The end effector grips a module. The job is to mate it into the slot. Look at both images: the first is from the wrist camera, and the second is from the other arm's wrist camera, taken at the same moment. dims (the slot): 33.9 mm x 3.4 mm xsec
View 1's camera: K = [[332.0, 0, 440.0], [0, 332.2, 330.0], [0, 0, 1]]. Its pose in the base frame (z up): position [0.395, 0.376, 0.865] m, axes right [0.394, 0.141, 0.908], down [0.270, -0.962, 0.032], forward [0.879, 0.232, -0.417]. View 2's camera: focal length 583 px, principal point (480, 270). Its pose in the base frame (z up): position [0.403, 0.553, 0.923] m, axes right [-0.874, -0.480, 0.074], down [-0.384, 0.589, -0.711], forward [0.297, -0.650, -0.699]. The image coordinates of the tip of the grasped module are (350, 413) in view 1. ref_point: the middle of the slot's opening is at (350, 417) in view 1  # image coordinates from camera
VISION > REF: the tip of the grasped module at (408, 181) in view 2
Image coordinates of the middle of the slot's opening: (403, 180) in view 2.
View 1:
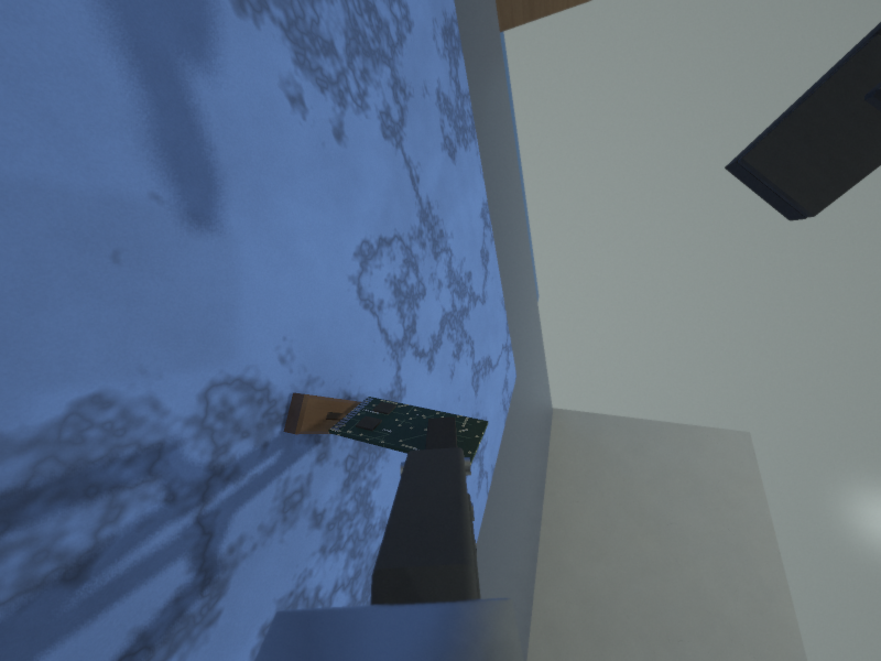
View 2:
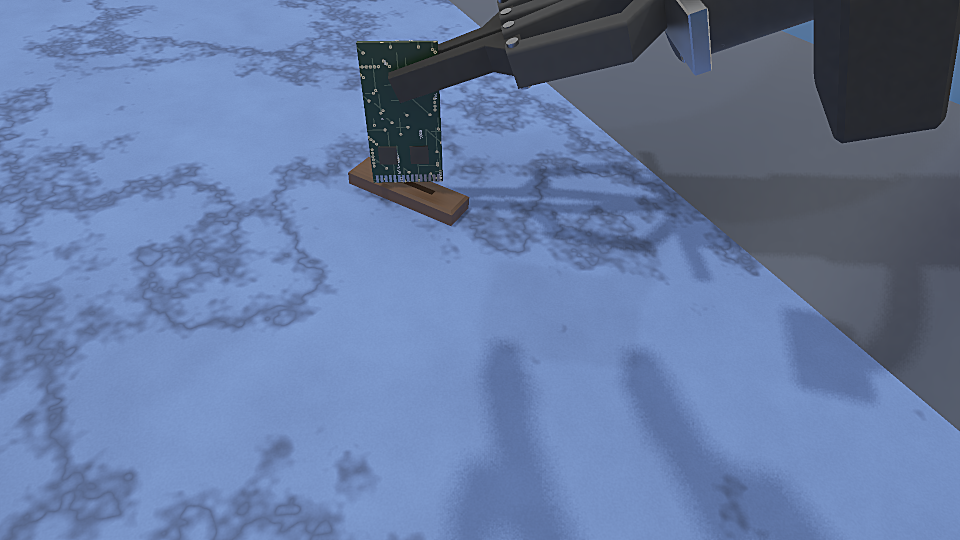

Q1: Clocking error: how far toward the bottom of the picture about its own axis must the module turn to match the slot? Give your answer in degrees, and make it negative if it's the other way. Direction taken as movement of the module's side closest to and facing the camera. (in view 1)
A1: -31

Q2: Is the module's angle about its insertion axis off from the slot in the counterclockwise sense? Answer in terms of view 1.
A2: Yes.

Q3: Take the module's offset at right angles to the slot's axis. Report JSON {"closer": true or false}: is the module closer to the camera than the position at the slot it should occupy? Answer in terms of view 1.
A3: {"closer": true}

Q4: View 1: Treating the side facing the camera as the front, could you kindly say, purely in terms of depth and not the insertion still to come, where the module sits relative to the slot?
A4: In front of it

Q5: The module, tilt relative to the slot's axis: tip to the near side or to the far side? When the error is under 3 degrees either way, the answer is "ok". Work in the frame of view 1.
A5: Near side

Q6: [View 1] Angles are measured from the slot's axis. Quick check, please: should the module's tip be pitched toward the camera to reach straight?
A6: No

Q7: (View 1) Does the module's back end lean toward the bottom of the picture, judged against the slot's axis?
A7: Yes

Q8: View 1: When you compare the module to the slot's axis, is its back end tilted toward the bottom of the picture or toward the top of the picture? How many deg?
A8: Down, 3 degrees

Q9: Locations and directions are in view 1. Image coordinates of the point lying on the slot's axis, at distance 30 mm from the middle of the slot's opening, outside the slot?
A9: (403, 426)

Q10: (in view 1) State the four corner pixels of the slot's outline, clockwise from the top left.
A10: (327, 411), (371, 415), (370, 421), (325, 419)

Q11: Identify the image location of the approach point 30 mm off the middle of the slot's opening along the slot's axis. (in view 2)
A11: (402, 124)

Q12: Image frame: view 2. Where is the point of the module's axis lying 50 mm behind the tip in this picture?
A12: (399, 75)

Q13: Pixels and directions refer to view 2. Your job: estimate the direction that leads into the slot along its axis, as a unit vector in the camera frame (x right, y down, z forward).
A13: [-0.07, 0.71, 0.70]

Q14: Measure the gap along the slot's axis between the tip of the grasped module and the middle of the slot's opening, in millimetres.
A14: 2.6 mm

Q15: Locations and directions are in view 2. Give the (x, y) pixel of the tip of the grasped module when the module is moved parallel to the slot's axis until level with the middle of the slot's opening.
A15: (408, 186)

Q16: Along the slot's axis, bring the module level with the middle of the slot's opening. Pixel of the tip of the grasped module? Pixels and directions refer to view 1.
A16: (345, 412)

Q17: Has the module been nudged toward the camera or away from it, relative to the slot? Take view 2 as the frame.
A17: Toward it

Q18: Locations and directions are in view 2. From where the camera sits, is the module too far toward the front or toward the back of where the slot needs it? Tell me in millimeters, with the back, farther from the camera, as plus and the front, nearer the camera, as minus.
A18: -4.3 mm

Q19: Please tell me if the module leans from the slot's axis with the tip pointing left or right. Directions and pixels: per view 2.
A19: Right

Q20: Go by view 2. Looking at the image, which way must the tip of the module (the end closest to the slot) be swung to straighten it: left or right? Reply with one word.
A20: left
